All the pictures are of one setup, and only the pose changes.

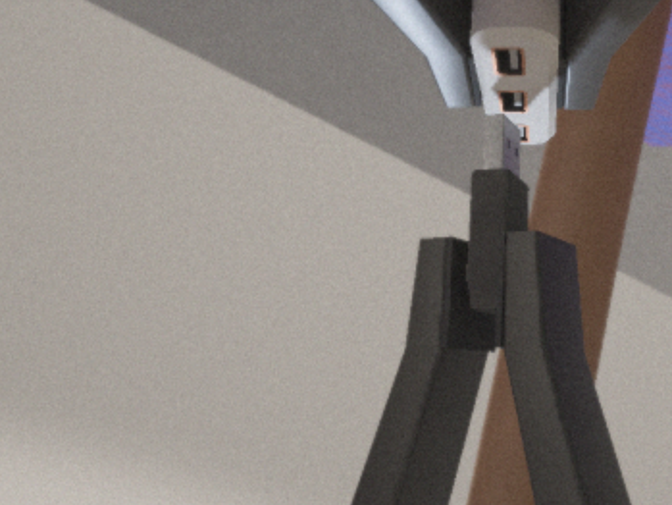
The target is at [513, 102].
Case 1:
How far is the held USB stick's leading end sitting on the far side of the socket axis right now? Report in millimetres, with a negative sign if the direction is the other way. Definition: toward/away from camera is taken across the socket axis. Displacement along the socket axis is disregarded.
2.3
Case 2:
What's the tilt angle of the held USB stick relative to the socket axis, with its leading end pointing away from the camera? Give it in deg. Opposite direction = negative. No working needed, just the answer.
-1
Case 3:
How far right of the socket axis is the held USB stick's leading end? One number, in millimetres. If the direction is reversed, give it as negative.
-2.0
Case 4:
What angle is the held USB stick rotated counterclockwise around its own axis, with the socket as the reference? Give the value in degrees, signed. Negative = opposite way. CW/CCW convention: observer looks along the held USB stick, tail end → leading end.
15
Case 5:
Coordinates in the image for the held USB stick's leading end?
[503, 122]
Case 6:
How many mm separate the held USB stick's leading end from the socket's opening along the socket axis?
3.8 mm

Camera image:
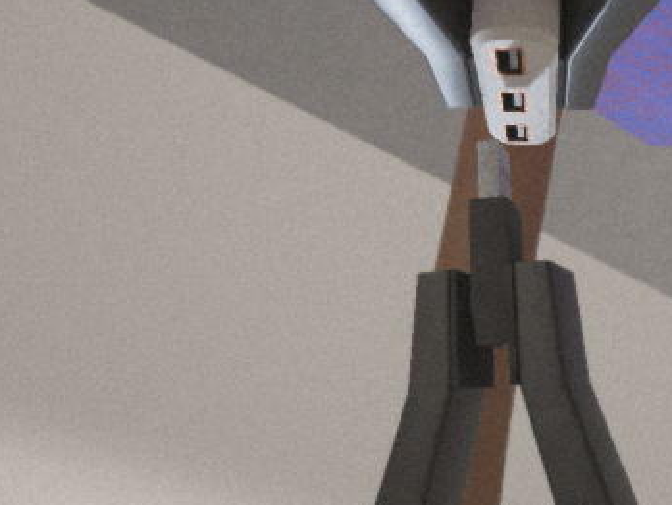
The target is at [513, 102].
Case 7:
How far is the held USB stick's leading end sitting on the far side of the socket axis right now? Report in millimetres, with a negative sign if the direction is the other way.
-1.8
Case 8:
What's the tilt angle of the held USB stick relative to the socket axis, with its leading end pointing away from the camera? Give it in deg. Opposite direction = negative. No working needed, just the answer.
0
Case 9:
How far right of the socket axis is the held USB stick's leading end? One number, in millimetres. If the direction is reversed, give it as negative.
-3.7
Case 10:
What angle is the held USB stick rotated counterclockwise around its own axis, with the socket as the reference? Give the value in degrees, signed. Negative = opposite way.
8
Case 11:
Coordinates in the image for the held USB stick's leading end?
[493, 147]
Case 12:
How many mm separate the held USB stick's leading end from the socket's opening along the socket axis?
10.6 mm

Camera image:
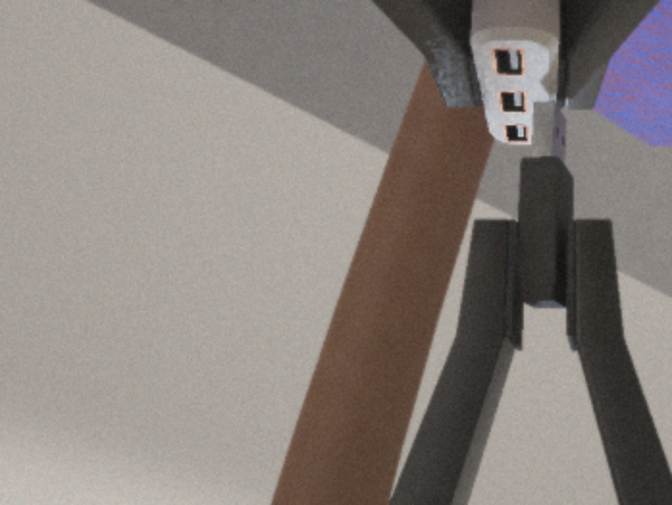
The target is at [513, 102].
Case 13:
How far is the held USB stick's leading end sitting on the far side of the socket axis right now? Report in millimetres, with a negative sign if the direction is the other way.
-3.6
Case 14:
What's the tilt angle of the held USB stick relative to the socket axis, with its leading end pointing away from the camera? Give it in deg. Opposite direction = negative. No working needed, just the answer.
0
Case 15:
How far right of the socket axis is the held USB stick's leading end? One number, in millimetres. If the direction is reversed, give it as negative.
7.8
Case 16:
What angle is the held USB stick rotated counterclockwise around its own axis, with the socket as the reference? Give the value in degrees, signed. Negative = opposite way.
13
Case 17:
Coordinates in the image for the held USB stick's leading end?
[550, 110]
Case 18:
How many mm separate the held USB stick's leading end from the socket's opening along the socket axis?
2.9 mm

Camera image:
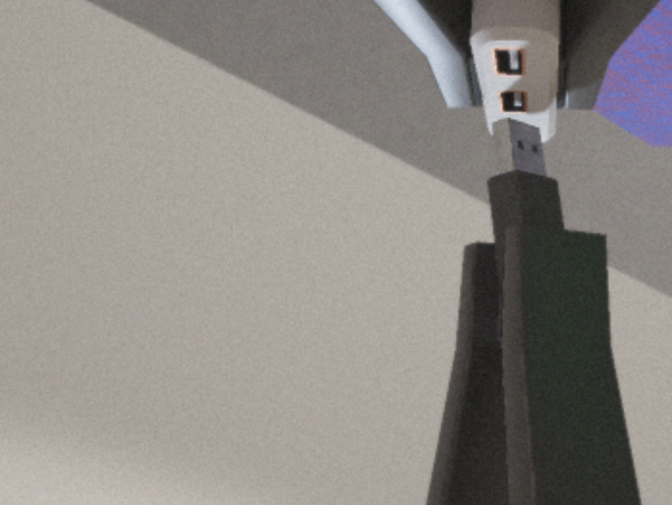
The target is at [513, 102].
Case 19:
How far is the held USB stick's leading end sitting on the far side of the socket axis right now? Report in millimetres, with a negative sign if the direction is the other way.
5.1
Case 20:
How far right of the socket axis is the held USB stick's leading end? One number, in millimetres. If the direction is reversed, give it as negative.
0.7
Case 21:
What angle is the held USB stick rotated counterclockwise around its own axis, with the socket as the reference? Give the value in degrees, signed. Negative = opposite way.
34
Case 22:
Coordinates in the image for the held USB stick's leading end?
[515, 124]
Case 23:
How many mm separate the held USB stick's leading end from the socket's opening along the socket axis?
3.3 mm

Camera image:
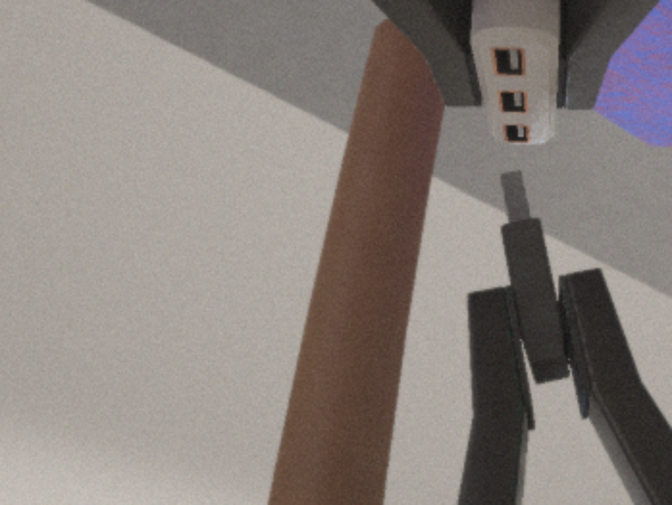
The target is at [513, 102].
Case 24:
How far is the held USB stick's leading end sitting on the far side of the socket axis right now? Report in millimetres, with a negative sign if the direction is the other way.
2.8
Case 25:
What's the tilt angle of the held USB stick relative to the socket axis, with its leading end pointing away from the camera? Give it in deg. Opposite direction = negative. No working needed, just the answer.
16
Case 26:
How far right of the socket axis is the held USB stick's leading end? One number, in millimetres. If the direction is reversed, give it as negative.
0.6
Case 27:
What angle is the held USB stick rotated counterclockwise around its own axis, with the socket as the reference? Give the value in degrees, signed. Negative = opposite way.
3
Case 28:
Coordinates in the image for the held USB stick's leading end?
[513, 185]
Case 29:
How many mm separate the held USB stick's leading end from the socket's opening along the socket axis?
17.3 mm

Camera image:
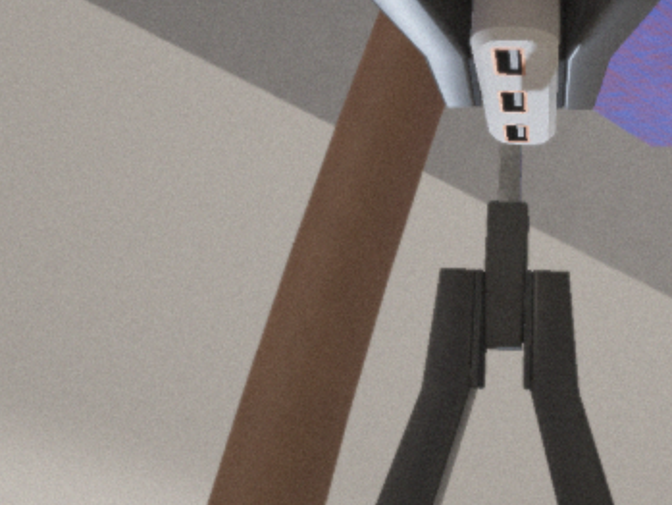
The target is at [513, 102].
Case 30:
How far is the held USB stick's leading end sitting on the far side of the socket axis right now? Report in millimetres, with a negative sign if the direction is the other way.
0.0
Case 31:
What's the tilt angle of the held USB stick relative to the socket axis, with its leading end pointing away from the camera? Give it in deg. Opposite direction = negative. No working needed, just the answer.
0
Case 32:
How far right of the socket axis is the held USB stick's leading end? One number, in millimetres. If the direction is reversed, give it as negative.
0.0
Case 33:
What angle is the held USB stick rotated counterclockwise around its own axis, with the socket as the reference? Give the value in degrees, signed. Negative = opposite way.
0
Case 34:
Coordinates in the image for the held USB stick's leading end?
[511, 152]
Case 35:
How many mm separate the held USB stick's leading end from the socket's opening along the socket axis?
10.9 mm
